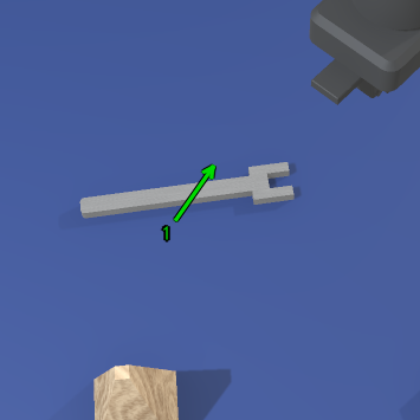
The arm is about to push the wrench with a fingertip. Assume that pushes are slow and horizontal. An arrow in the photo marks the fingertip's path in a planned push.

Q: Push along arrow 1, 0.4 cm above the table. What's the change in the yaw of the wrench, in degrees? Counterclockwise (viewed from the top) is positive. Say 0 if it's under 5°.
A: -23
